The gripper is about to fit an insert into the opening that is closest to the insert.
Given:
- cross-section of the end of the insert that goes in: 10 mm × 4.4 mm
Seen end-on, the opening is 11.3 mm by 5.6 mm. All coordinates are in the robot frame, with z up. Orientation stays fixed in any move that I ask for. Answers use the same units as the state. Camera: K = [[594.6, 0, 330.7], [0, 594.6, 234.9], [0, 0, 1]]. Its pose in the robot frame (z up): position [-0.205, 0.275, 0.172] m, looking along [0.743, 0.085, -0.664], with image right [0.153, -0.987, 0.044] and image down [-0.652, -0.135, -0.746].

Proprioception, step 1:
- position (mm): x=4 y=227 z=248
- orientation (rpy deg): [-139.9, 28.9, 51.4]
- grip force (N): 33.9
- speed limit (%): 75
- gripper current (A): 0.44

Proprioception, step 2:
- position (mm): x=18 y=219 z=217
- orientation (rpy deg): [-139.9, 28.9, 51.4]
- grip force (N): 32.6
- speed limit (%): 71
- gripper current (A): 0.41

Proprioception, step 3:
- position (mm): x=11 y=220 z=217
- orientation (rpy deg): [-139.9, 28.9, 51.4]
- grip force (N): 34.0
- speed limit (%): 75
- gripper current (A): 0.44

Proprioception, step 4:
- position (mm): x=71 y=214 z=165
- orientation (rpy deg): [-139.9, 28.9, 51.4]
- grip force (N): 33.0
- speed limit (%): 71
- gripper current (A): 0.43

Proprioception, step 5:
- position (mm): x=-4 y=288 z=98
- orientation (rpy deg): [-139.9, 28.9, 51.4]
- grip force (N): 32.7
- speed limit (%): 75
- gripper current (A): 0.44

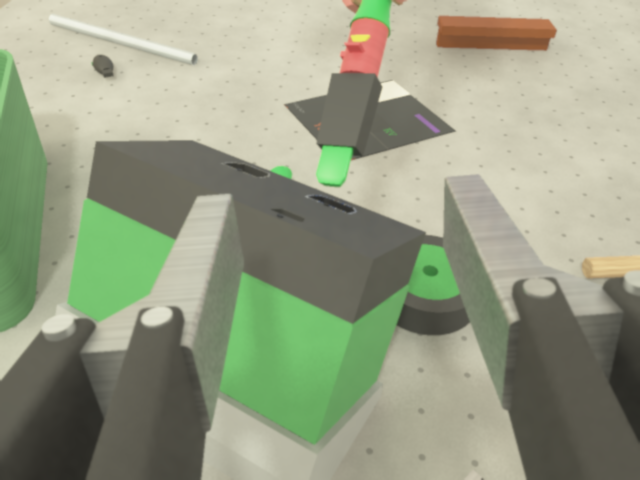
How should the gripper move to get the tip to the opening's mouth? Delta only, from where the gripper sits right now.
x=-8 y=11 z=-7
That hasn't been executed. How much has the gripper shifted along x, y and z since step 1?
x=-8 y=61 z=-150
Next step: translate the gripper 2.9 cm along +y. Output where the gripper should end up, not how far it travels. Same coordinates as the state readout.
x=-4 y=317 z=98
